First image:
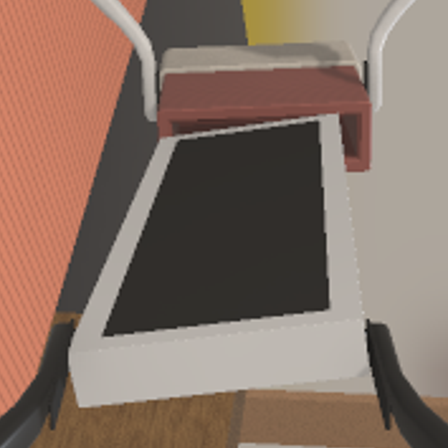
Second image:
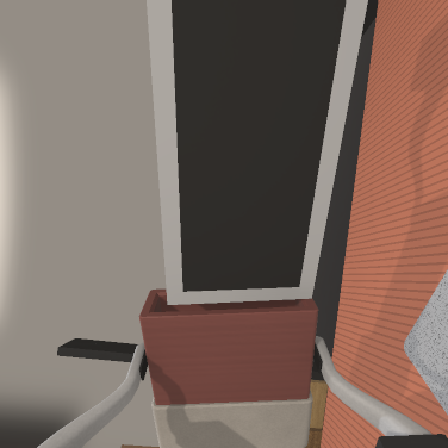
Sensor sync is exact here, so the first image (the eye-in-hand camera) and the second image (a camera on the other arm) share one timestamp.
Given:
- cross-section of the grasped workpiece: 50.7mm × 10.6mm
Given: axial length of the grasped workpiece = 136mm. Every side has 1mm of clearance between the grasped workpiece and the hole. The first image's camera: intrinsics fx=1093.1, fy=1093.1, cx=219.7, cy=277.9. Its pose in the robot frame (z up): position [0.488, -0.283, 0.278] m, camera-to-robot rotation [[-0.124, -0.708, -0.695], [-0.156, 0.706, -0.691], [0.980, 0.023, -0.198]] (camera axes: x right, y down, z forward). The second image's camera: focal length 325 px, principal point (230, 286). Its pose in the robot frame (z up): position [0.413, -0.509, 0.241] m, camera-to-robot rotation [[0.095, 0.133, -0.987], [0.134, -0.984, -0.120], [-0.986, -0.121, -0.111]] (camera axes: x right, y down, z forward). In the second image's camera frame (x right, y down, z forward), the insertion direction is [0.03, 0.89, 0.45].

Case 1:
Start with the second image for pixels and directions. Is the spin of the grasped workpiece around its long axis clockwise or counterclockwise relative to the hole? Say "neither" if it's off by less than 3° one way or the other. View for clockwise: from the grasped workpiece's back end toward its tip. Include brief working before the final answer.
Across its tip, its midline runs from (167, 297) to (306, 291)
Matched to the hole, that would run from (168, 292) to (309, 295)
So it's rolled about 7° counterclockwise
Final answer: counterclockwise
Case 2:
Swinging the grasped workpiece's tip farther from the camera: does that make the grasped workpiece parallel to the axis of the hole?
no
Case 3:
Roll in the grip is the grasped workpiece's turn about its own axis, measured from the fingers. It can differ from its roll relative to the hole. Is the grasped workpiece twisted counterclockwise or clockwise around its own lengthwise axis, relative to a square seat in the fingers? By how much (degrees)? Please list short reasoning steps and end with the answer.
Across its tip, its midline runs from (167, 297) to (306, 291)
Square in the fingers, that would run from (168, 291) to (309, 296)
So it's rolled about 9° counterclockwise
Final answer: counterclockwise, 9°
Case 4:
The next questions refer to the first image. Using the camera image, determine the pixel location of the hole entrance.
(265, 141)
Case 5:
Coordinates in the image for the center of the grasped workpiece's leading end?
(251, 143)
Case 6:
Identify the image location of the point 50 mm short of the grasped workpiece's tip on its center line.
(242, 200)
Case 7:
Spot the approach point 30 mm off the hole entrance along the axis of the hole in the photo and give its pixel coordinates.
(269, 178)
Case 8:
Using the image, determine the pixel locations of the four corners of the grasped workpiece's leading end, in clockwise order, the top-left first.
(160, 138), (338, 112), (342, 149), (167, 173)
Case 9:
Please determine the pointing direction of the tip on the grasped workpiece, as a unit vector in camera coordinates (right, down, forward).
[0.07, -0.39, 0.92]
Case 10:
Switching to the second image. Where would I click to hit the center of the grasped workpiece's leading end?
(239, 294)
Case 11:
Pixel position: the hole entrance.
(228, 298)
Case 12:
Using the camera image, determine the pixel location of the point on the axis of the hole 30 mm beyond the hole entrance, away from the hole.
(225, 217)
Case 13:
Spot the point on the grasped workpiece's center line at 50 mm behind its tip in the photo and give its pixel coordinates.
(248, 142)
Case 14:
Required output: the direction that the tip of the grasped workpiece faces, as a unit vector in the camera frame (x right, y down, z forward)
[-0.04, 0.87, 0.49]
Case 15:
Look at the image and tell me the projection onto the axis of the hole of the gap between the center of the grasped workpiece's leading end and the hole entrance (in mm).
2.0 mm
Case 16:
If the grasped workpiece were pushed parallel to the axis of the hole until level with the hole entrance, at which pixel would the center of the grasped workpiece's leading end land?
(239, 298)
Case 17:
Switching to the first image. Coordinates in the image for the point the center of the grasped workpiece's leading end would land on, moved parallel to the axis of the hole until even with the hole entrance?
(251, 141)
